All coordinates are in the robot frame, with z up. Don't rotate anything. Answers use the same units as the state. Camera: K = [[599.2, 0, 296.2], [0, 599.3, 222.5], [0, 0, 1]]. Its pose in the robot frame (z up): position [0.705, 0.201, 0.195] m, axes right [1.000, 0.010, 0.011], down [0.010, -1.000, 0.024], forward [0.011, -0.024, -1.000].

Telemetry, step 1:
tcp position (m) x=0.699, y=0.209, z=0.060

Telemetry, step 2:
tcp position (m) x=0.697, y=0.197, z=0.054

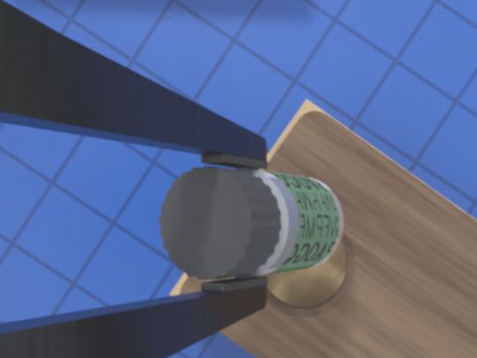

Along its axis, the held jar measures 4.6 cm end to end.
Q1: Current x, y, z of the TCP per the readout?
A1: x=0.697, y=0.197, z=0.054
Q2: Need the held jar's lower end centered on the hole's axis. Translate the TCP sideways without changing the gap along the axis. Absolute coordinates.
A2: x=0.697, y=0.184, z=0.054
